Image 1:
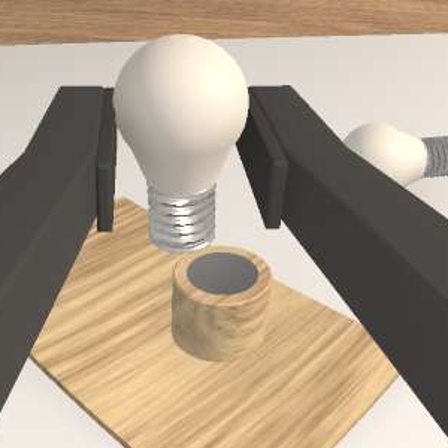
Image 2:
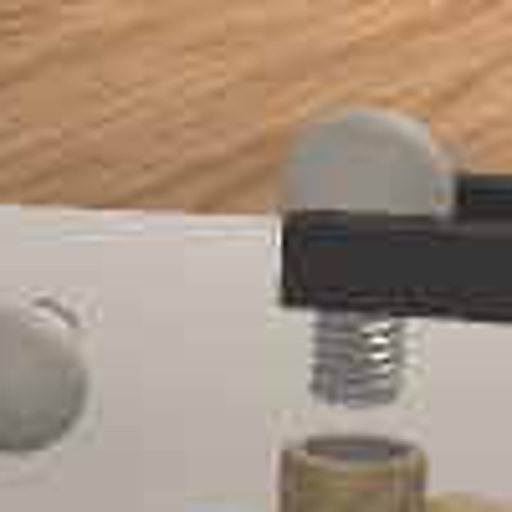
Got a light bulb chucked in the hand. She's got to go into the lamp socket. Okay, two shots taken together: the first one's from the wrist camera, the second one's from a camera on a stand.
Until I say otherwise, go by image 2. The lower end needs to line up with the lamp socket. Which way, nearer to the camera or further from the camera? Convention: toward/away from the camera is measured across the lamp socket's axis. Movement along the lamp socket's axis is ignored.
further
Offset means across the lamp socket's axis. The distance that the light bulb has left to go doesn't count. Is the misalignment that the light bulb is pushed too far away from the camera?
No
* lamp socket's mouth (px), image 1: (222, 272)
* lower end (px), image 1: (181, 236)
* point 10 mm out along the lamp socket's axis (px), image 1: (225, 228)
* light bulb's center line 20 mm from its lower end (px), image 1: (181, 133)
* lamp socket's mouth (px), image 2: (354, 449)
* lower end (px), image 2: (355, 395)
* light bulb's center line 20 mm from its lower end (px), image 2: (363, 239)
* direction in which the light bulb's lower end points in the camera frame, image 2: [0.00, 0.95, 0.31]
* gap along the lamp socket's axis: 0.91 cm
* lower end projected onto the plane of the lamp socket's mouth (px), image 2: (352, 465)
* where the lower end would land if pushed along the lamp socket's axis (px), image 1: (180, 276)
